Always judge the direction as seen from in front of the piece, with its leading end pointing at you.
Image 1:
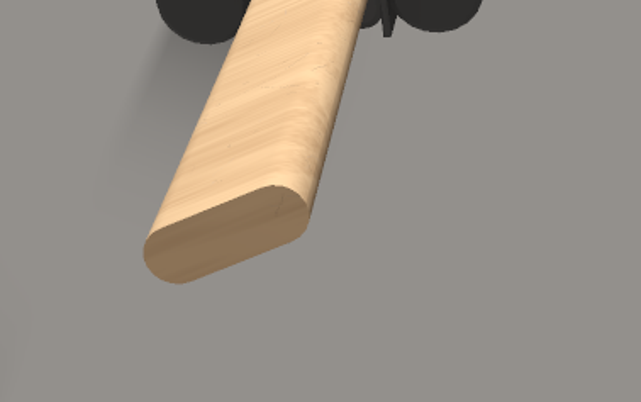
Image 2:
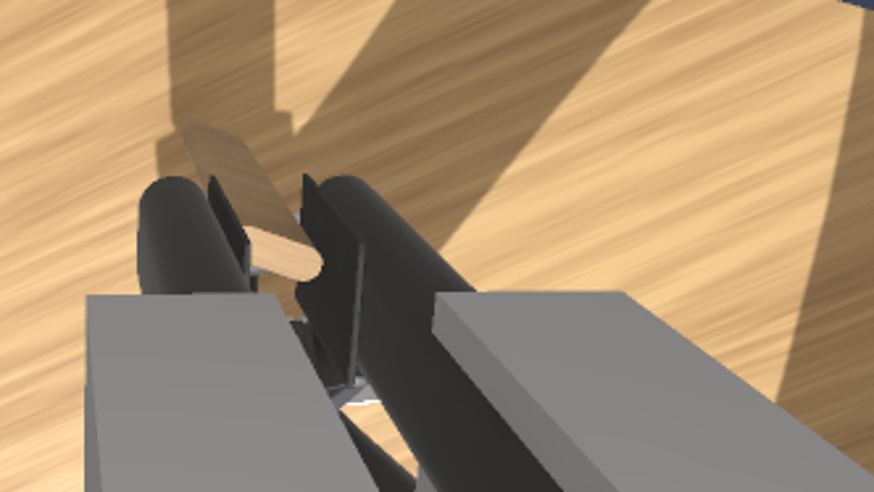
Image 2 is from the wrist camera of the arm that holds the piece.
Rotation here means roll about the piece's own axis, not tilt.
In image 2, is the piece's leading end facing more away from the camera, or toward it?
Away
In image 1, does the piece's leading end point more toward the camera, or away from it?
Toward
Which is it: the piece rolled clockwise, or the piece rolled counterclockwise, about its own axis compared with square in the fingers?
Counterclockwise
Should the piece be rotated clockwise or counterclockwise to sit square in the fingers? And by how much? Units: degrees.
Clockwise, 19.7°
